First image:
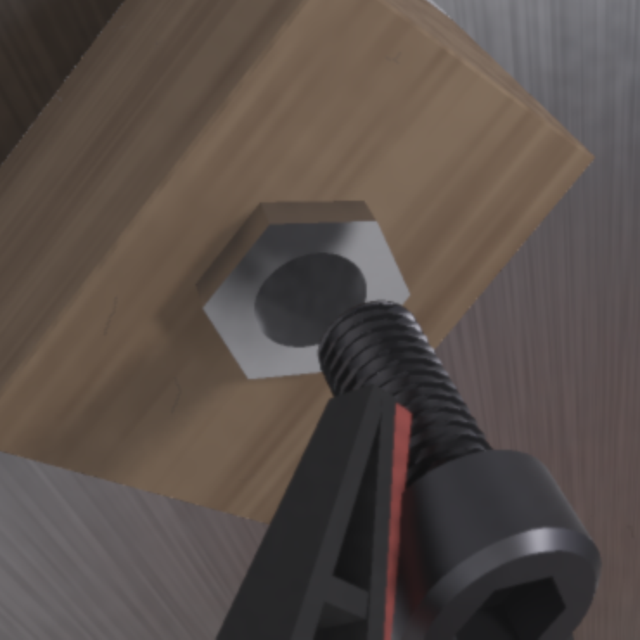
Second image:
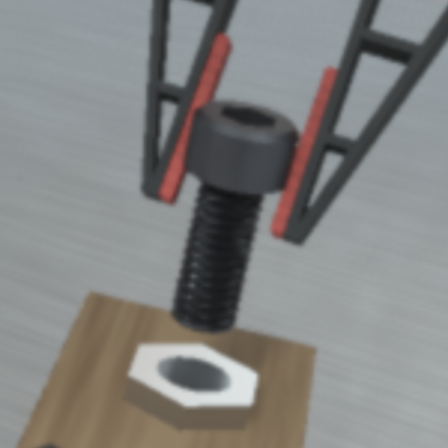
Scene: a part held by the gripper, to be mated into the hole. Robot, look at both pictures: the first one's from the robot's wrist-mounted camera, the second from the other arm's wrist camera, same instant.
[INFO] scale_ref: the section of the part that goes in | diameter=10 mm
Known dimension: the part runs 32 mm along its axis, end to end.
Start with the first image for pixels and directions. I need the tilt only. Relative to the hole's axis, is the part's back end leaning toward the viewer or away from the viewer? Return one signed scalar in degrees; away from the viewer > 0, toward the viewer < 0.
1.3

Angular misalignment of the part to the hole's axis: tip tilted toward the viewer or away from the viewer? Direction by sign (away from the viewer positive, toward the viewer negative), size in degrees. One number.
-1.3

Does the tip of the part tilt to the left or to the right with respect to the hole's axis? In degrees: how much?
Left, 0.4 degrees

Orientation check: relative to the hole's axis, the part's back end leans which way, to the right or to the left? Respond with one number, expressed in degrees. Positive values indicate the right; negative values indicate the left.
0.4

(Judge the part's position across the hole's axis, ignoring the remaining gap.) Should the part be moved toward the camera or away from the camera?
away from the camera
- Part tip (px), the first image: (367, 340)
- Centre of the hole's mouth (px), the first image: (311, 301)
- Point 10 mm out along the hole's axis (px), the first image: (339, 361)
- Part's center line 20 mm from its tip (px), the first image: (447, 496)
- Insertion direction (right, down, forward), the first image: [-0.43, -0.47, 0.77]
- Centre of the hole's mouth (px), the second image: (194, 374)
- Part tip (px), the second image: (202, 320)
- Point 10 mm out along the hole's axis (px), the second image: (209, 314)
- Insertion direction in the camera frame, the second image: [-0.25, 0.93, 0.27]
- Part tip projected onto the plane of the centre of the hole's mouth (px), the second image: (186, 382)
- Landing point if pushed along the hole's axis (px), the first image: (337, 280)
